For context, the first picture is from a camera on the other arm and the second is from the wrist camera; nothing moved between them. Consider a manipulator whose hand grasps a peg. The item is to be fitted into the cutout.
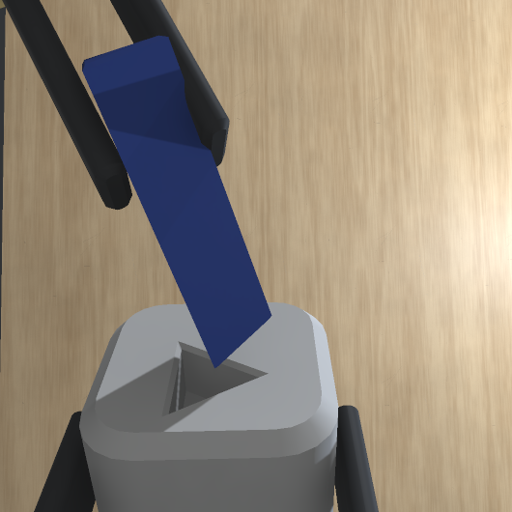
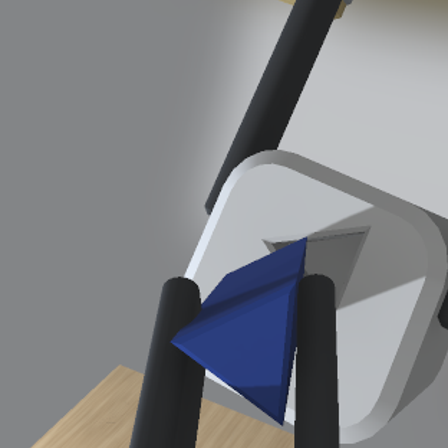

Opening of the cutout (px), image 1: [203, 374]
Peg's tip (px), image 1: [229, 338]
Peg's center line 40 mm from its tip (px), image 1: [113, 63]
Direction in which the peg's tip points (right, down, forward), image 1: [0.30, 0.86, 0.42]
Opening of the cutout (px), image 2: [319, 266]
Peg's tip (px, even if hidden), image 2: [277, 278]
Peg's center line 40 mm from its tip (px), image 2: [250, 347]
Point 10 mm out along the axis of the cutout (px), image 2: [298, 266]
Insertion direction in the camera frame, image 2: [0.27, 0.25, 0.93]
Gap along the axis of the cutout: 3.7 mm
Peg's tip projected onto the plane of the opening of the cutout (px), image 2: [285, 278]
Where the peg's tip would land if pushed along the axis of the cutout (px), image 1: [230, 358]

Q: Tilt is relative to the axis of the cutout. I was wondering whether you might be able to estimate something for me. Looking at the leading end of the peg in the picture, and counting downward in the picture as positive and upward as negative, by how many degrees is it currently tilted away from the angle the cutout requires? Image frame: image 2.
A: -8°

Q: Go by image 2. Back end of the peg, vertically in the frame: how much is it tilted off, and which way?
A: 8°, down

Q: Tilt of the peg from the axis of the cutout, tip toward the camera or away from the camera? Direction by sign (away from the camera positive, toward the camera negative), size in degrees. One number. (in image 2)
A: 15

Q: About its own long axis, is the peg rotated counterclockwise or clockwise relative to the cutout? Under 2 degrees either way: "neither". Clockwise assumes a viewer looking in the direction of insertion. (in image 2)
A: Counterclockwise

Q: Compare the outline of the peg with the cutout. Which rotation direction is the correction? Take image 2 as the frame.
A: Clockwise

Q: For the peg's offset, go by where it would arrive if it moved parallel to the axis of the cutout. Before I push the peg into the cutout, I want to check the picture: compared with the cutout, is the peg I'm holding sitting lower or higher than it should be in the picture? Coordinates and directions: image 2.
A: lower

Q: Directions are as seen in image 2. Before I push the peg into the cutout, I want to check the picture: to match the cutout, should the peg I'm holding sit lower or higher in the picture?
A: higher

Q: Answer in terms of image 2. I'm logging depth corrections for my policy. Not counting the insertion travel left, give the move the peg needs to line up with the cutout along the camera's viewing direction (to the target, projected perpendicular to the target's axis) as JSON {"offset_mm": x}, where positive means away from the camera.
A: {"offset_mm": -4.8}

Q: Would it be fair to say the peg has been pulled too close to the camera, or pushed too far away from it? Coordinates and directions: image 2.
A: pushed

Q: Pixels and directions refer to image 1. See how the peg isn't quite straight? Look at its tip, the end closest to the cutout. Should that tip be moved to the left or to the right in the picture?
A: Left
